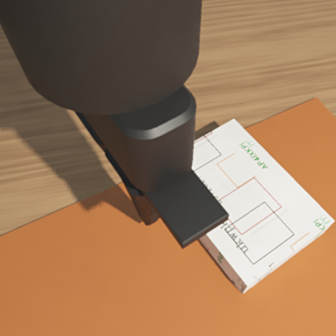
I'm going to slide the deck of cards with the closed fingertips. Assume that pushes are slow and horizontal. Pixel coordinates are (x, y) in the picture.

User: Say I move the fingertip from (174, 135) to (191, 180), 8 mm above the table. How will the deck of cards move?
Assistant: It slides, and turns counterclockwise by about 15° (seen from above).
